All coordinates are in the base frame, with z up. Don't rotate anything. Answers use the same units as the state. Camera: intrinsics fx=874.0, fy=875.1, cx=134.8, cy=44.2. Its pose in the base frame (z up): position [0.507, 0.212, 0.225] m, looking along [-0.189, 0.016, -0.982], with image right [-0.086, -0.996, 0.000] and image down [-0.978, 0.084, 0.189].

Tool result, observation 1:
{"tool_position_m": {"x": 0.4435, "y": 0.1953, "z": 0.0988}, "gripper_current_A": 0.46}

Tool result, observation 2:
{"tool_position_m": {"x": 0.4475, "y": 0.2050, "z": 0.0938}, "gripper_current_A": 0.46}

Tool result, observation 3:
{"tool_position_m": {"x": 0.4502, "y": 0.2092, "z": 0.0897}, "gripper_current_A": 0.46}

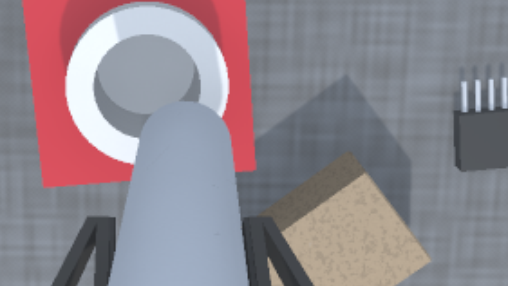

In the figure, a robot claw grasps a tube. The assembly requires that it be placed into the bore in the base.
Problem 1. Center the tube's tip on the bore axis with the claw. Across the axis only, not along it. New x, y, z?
{"x": 0.4623, "y": 0.2166, "z": 0.0897}
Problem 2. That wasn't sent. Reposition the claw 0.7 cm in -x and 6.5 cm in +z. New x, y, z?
{"x": 0.4432, "y": 0.2092, "z": 0.1547}
